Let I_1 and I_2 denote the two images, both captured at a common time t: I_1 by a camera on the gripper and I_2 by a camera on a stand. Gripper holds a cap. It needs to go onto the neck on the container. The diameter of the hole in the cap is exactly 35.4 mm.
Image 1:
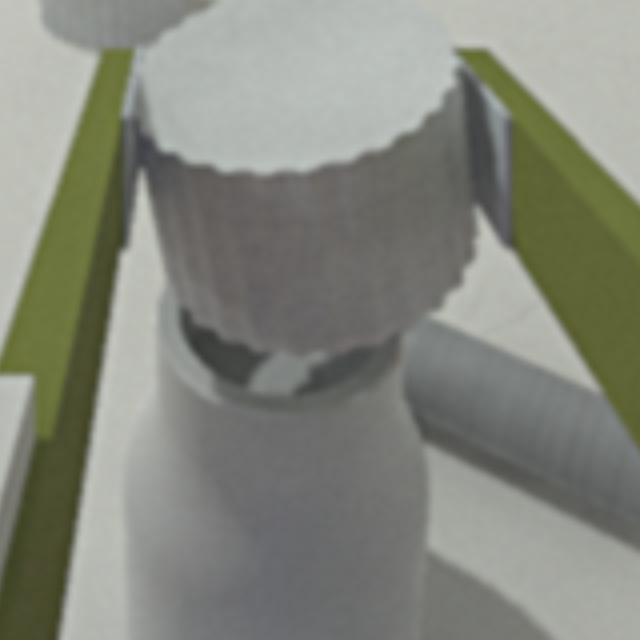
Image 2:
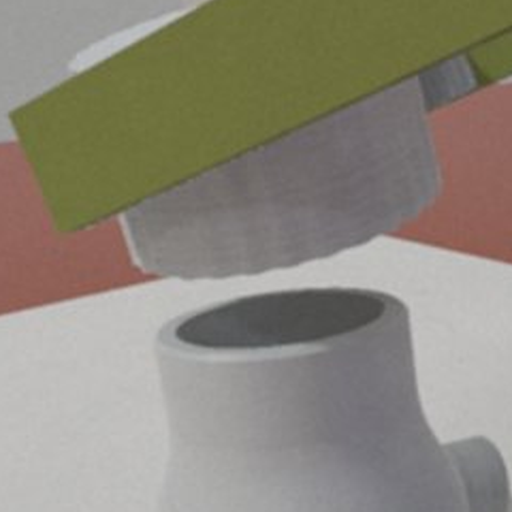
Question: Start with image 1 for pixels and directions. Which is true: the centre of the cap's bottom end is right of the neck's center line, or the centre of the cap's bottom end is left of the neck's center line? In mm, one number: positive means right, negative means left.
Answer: 4.7

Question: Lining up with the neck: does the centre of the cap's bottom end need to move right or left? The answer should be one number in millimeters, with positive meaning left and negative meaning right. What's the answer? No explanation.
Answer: 4.7

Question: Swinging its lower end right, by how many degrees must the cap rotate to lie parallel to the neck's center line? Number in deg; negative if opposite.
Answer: -10

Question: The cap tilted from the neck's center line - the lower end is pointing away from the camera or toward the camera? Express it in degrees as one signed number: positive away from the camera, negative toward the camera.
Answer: -1

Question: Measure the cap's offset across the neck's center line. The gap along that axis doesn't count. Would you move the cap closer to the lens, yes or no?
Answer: Yes

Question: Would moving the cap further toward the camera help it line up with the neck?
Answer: Yes

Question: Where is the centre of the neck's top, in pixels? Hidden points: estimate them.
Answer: (279,310)

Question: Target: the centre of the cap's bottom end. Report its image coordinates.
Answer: (317,231)

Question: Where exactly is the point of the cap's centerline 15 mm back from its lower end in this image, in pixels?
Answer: (301,135)

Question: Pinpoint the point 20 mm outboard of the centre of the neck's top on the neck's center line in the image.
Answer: (283,187)

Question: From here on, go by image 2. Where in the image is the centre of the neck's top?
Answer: (281,318)

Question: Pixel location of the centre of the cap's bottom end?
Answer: (288,216)

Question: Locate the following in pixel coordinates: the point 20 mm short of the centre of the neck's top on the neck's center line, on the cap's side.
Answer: (258,166)

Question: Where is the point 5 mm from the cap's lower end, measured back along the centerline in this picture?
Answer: (277,180)

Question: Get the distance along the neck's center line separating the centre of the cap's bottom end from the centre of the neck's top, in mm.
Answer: 12.5 mm

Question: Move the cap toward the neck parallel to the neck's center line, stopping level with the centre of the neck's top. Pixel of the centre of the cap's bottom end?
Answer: (301,308)

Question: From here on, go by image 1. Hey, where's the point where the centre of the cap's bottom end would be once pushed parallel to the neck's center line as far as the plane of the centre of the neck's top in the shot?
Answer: (314,307)

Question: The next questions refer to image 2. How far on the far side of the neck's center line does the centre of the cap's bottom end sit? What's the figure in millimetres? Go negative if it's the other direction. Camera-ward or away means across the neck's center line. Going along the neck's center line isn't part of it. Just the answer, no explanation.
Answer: 3.9

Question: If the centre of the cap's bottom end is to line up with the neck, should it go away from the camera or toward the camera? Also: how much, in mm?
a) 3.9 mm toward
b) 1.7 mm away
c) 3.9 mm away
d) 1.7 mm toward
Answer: a

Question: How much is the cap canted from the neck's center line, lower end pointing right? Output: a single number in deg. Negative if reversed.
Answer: 8

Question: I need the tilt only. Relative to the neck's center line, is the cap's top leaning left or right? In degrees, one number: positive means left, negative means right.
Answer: 8
